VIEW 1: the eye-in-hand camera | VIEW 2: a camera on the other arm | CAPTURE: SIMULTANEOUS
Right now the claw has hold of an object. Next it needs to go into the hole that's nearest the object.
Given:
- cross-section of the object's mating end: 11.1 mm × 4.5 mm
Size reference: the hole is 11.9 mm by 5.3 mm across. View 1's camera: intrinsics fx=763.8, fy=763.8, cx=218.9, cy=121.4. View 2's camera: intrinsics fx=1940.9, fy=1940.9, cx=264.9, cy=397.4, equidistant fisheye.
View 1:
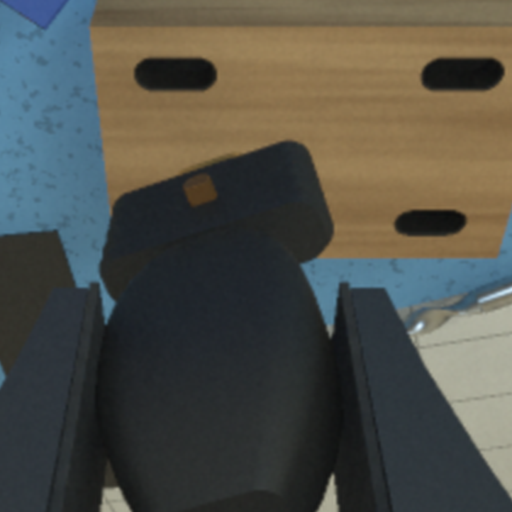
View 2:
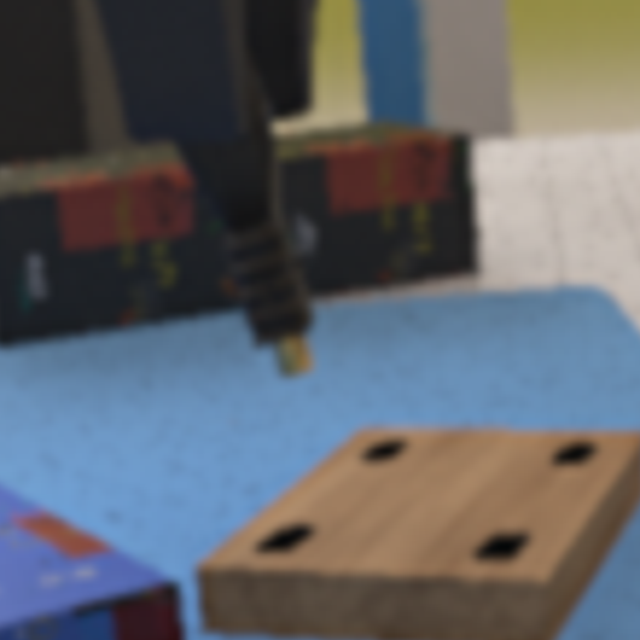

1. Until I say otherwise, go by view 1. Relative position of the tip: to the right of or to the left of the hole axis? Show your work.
Tip at (213, 174), hole at (175, 74)
Gap along the axis ≈ 22.1 mm
Pushed straight in, it lands at (214, 83)
Its miss has a component of 39.0 px right
Scale that way ≈ 6.55 px/mm
Offset = 39.0 / 6.55 = 6.0 mm
Answer: right

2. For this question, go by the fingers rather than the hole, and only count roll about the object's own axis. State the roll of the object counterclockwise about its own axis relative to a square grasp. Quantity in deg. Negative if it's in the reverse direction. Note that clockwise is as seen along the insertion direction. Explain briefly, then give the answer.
Across its tip, its midline runs from (175, 187) to (251, 162)
Square in the fingers, that would run from (173, 175) to (253, 174)
So it's rolled about 19° counterclockwise
Answer: 19

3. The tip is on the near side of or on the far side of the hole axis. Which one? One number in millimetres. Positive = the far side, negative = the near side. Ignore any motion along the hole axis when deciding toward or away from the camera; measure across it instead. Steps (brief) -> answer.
View 1: tip at (213, 174), hole at (175, 74)
View 2: tip at (298, 371), hole at (285, 539)
Let g be the gap along the axis, d the offset away from view 1's camera, and s the offset to the right in view 1
s ≈ 6.0 mm
In view 1 it looks 12.4 mm out along the axis: 0.53 g + 0.85 d - 0.04 s = 12.4
In view 2 it looks 22.5 mm out along the axis: 0.95 g - 0.13 d + 0.28 s = 22.5
Solving: g = 22.1 mm, d = 1.1 mm
Answer: 1.1

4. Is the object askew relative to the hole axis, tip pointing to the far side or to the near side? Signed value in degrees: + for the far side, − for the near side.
14

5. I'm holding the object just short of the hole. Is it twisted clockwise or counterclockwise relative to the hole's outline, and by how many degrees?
Counterclockwise, 19 degrees.

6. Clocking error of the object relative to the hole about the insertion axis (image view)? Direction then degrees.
CCW 19 deg
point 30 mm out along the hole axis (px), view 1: (163, 206)
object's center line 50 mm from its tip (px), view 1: (222, 489)
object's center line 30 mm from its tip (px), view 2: (232, 159)
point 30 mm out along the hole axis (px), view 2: (266, 323)
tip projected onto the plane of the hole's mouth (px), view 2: (311, 526)
